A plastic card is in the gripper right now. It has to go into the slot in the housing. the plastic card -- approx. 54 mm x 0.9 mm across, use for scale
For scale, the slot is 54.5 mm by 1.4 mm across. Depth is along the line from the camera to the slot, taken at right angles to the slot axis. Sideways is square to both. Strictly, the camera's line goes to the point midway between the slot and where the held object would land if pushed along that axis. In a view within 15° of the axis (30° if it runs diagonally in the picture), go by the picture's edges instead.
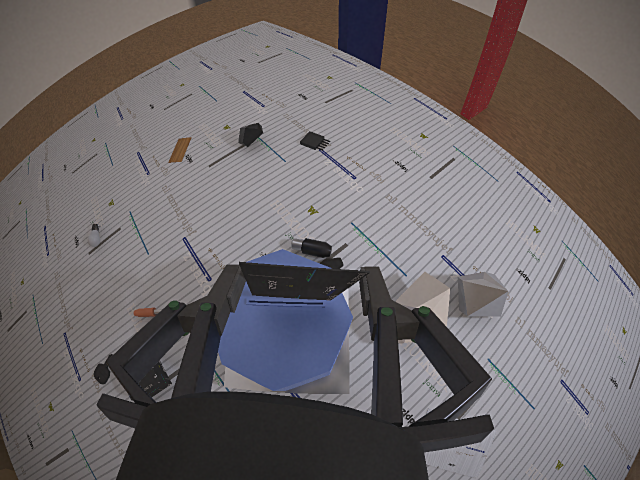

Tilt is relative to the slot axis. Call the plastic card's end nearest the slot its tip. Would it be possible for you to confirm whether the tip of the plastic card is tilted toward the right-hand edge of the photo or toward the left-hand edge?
It is tilted toward the left-hand edge.
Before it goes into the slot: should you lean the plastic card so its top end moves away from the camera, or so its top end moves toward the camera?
away
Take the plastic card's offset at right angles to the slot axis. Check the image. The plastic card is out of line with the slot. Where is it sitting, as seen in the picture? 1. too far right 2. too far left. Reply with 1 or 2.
1
